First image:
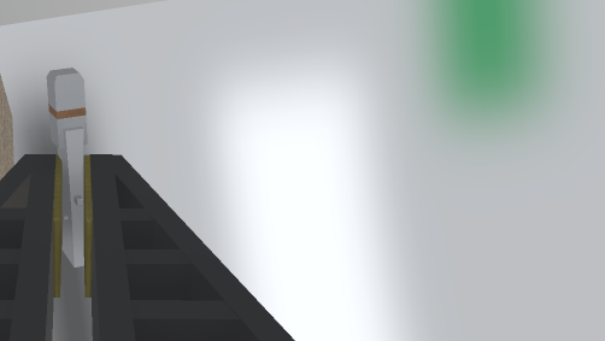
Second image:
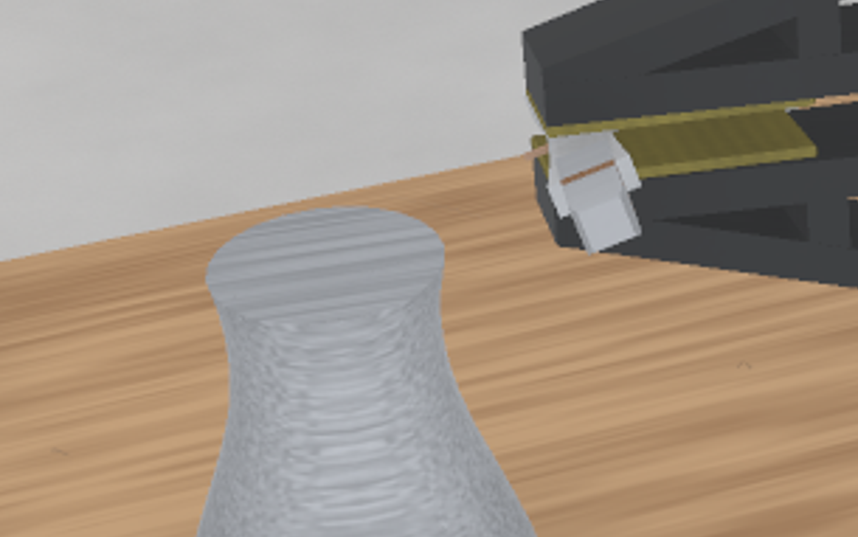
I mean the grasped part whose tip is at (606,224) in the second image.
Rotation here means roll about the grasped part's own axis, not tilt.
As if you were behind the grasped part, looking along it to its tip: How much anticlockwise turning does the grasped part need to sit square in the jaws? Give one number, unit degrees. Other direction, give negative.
17
